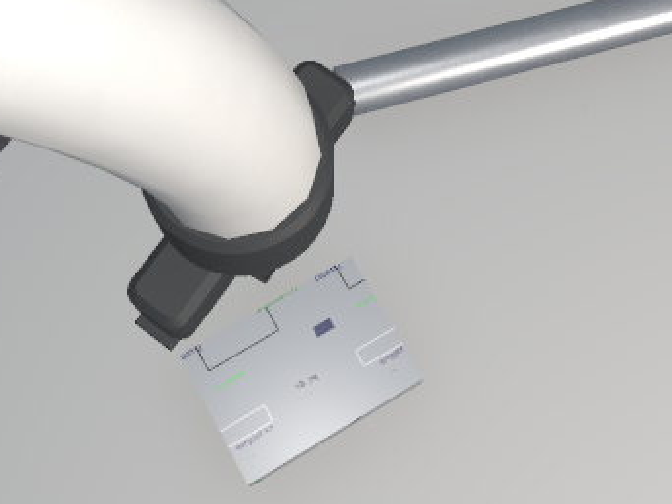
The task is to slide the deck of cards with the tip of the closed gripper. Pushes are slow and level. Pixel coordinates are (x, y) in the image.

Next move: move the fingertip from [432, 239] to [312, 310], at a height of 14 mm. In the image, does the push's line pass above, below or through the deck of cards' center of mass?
Above it

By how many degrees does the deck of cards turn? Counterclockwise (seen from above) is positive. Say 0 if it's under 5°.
17
